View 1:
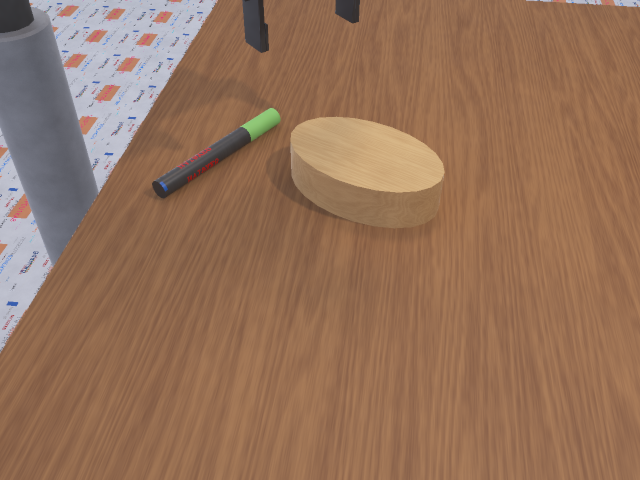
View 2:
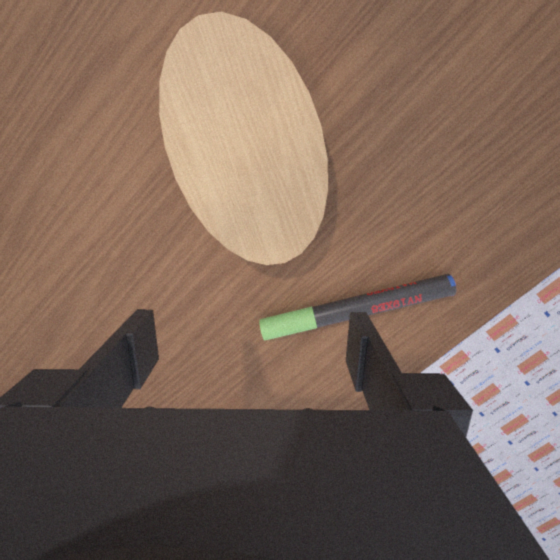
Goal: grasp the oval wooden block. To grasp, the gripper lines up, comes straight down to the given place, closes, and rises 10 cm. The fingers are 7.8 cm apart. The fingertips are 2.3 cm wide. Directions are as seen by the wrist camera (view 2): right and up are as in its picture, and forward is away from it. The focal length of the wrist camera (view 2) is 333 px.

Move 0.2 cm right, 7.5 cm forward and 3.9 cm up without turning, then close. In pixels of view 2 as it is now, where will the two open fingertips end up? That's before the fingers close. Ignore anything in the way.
(204, 253) and (327, 254)

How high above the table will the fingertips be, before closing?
2.7 cm

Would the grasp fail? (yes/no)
yes
